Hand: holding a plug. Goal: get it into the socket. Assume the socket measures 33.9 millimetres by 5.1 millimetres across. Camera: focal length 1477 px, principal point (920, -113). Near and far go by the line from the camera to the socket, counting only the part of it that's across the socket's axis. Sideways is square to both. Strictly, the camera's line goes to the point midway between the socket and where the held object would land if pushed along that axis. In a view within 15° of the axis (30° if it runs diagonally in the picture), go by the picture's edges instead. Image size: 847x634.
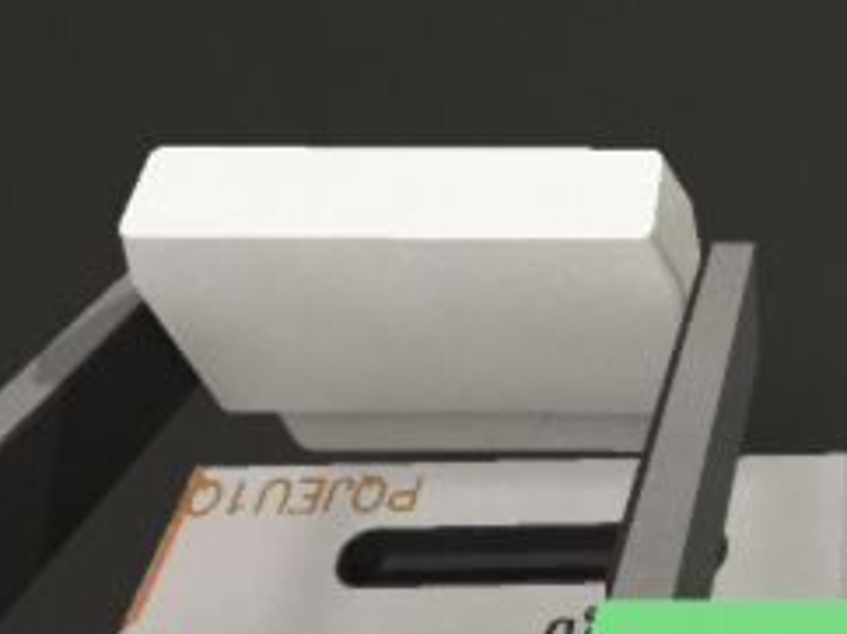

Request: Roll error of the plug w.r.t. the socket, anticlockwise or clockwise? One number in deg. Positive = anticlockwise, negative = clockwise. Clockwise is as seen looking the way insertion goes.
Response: -1
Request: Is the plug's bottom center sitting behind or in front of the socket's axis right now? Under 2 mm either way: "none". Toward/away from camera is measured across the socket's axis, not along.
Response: none
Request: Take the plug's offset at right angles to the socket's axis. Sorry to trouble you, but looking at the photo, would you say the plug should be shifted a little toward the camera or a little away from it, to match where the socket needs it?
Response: toward
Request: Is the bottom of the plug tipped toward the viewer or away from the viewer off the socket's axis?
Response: Away
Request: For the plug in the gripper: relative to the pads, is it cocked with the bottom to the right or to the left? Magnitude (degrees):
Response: Left, 1°
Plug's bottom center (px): (497, 424)
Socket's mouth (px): (532, 554)
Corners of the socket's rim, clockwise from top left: (353, 532), (723, 524), (717, 576), (335, 585)
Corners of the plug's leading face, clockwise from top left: (307, 396), (697, 397), (691, 452), (291, 450)
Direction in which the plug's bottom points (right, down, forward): [-0.01, 0.70, 0.71]
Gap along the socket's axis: 16 mm
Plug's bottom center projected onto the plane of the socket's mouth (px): (527, 541)
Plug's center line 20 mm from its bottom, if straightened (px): (452, 253)
